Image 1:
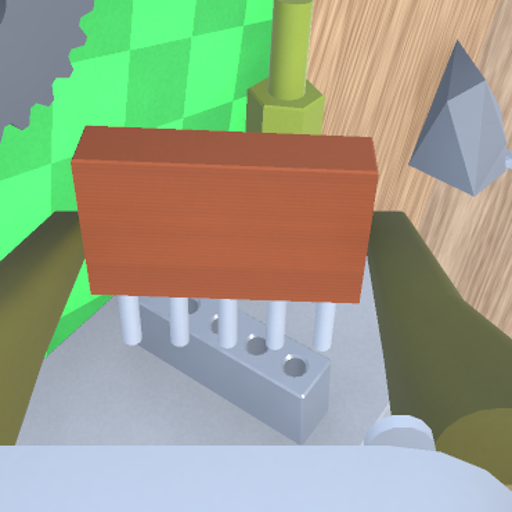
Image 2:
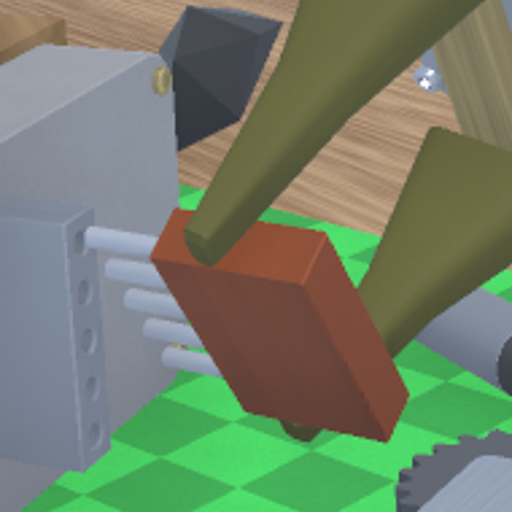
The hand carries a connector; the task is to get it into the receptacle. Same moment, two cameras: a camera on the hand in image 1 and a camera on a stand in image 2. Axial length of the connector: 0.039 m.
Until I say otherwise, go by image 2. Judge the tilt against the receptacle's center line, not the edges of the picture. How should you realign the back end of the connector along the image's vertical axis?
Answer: Tilt it up
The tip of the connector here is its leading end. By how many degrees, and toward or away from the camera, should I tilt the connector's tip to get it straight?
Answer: 5 degrees, toward the camera.
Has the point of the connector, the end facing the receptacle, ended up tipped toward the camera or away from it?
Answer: Away from it
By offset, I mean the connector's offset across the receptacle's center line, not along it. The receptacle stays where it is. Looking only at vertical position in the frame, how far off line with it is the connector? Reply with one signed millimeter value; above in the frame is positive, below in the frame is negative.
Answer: +7 mm
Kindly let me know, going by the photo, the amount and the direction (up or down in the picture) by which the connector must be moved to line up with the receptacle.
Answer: Down, 7 mm
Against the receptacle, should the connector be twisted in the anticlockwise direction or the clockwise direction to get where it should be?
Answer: clockwise
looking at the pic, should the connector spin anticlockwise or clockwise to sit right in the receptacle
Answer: clockwise
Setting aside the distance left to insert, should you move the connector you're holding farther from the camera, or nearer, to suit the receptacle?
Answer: Nearer
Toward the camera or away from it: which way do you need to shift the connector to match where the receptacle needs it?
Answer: Toward
